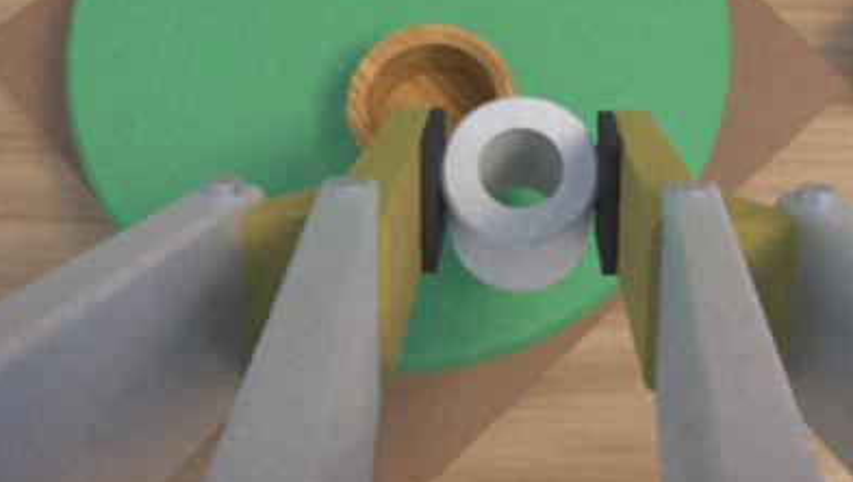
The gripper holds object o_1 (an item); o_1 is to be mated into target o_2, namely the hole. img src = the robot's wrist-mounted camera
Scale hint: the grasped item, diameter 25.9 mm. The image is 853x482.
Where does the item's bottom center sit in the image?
(519, 223)
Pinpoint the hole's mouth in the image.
(430, 100)
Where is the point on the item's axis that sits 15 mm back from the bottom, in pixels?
(520, 195)
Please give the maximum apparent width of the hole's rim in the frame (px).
133 px
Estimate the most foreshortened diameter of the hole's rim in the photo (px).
124 px
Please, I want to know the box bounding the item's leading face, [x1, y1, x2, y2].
[450, 158, 588, 291]
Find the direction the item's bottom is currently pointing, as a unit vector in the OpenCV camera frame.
[-0.01, 0.41, 0.91]
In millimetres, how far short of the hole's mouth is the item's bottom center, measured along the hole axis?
4.4 mm
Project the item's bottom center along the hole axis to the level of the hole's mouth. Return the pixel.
(519, 228)
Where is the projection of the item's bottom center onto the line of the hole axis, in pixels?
(429, 93)
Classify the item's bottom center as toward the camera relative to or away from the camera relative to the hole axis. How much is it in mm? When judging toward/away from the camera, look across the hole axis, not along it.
toward, 28.0 mm
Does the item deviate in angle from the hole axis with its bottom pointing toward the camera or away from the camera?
toward
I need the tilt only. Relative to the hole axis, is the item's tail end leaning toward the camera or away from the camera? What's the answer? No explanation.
away
